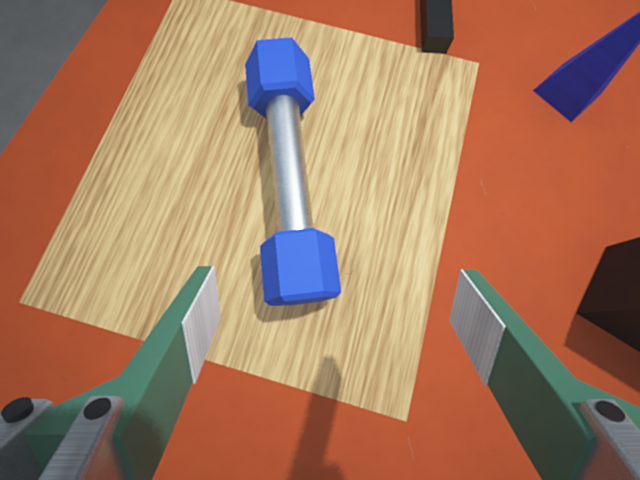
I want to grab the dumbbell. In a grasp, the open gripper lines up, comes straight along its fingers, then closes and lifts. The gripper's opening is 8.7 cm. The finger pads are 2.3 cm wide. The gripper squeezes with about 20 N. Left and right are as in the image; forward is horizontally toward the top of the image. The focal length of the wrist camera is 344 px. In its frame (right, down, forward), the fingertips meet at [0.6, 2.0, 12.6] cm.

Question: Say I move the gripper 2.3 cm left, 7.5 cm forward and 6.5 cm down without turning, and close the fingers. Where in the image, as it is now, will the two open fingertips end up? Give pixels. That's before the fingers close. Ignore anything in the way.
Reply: [217, 178] and [361, 181]

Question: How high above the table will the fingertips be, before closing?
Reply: 4.8 cm

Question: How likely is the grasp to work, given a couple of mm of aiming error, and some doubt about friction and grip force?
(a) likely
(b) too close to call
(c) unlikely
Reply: c

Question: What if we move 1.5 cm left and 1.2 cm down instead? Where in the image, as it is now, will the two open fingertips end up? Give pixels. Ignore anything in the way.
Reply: [188, 296] and [406, 298]

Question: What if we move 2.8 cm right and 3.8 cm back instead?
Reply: [293, 407] and [546, 408]
